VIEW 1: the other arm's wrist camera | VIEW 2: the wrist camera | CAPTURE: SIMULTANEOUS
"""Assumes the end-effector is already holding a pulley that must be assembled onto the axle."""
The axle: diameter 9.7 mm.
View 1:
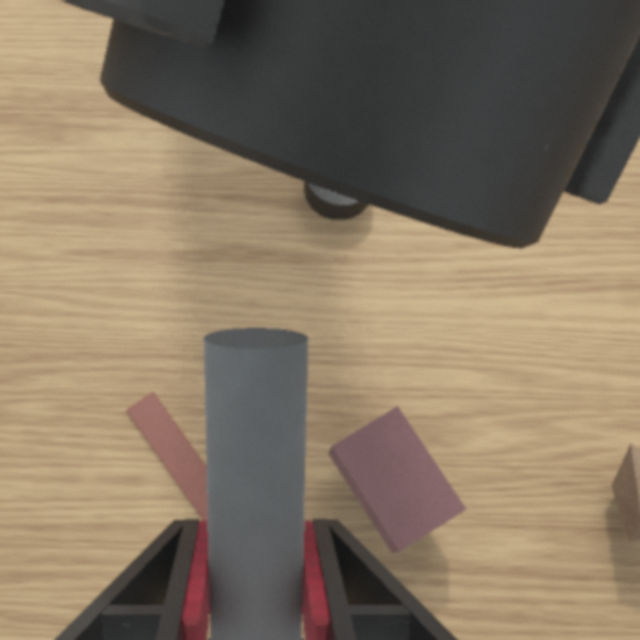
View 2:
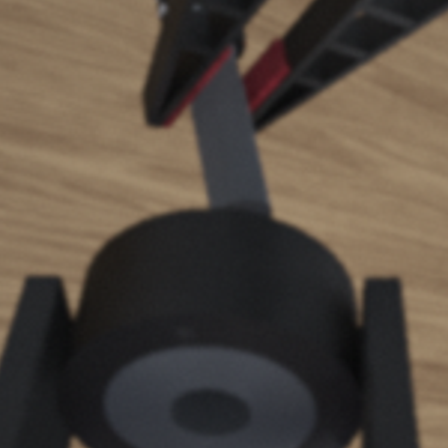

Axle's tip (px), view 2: [242, 217]
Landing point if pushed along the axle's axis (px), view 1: [315, 333]
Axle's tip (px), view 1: [256, 337]
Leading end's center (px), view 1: [319, 168]
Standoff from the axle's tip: 15 mm
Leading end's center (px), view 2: [220, 303]
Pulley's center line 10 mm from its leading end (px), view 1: [362, 47]
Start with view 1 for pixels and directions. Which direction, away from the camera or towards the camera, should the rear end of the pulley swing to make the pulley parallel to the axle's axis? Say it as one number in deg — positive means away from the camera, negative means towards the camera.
5
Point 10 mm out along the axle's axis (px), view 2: [254, 273]
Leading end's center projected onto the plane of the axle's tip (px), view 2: [204, 219]
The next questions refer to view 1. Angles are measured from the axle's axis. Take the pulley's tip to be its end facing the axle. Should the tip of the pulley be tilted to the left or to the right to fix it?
The tip should be tilted to the right.
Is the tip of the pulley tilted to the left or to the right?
The tip is tilted to the left.
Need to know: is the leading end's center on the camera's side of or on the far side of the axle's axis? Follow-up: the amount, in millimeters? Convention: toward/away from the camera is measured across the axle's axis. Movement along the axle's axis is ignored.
Far side, 2 mm
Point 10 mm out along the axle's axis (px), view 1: [256, 224]
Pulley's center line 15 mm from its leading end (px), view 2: [212, 389]
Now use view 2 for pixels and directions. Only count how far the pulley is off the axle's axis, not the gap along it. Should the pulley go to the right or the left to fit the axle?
It should go to the right.
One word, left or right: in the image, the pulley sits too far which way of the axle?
left
